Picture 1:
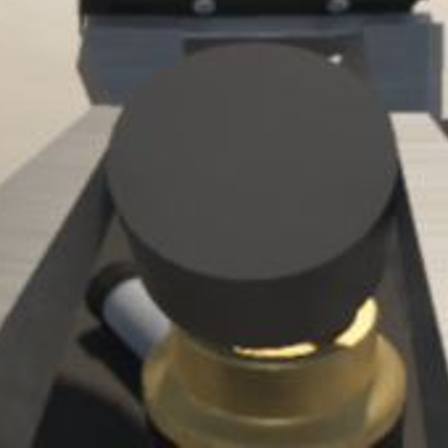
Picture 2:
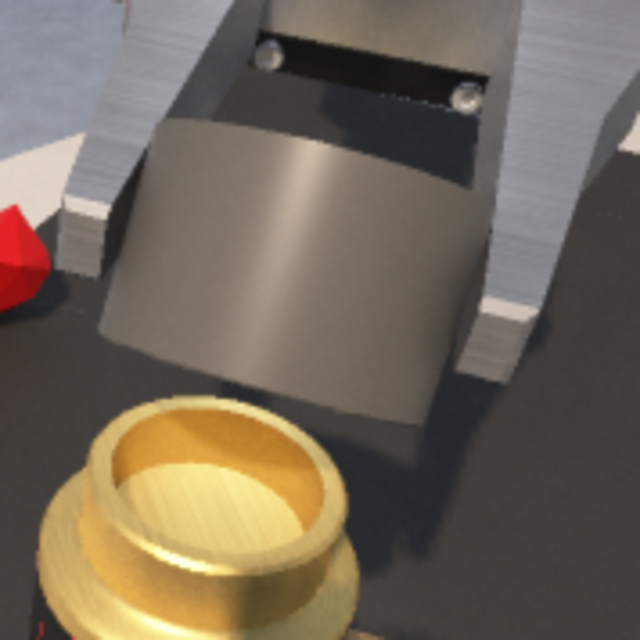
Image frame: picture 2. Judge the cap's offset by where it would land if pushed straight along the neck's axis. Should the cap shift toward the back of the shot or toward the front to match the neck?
Toward the front
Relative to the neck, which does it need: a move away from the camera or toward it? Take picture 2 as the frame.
toward
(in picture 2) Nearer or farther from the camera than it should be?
farther
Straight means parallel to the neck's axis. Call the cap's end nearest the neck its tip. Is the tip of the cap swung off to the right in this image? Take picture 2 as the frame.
No.
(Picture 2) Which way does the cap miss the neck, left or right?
right
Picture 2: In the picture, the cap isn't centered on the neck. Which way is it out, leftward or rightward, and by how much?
Rightward, 1.8 mm
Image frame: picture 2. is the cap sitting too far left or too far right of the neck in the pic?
too far right
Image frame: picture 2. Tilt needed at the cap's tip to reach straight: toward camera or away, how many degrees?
Away, 32°
